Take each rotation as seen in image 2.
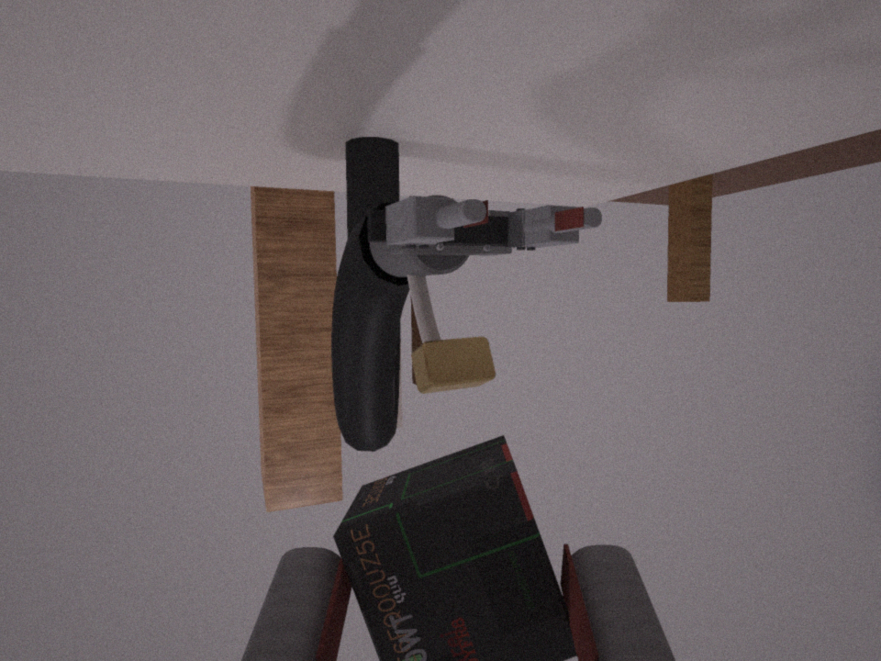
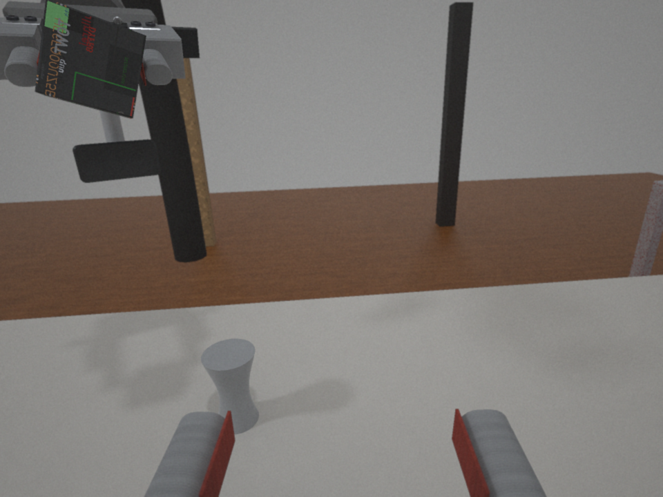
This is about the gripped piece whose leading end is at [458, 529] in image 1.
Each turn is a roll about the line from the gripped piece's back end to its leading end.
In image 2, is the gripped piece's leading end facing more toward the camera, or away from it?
Toward
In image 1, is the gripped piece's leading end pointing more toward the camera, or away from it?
Away
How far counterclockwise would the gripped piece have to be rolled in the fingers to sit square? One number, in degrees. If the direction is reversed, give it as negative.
19
